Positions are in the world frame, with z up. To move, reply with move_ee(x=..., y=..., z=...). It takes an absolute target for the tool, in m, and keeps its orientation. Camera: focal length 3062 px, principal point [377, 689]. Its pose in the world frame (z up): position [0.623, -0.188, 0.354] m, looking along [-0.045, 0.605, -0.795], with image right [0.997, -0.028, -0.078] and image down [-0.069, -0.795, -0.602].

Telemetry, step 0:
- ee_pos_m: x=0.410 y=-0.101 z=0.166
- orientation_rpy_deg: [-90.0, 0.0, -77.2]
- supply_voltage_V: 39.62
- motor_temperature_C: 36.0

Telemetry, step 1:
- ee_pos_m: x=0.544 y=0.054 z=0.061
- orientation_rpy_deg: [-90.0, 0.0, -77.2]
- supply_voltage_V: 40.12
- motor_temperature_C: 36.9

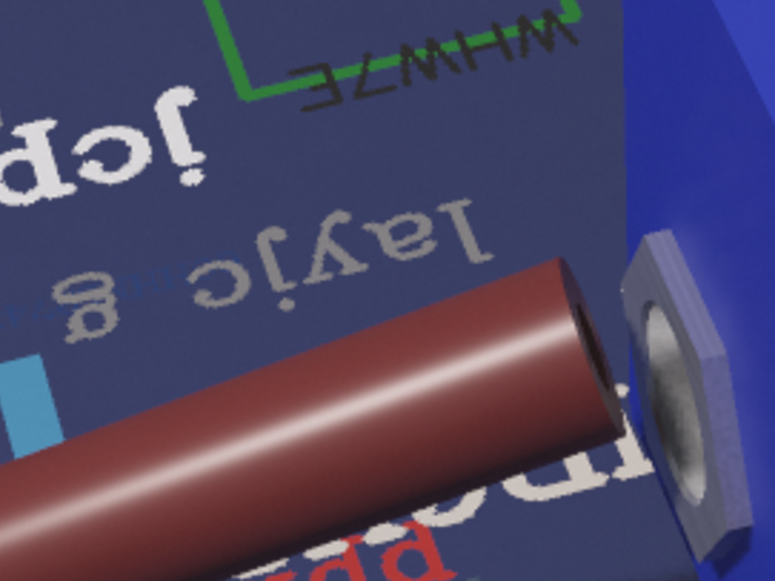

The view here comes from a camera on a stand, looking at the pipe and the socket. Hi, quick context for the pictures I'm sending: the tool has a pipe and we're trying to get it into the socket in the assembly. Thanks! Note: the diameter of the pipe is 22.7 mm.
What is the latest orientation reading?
[-90.0, 0.0, -77.2]
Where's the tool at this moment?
x=0.544 y=0.054 z=0.061
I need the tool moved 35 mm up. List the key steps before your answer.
Now at x=0.544 y=0.054 z=0.061
Move by x=0.000 y=0.000 z=0.035
x: 0.544 + 0.000 = 0.544
y: 0.054 + 0.000 = 0.054
z: 0.061 + 0.035 = 0.096
=> move_ee(x=0.544, y=0.054, z=0.096)
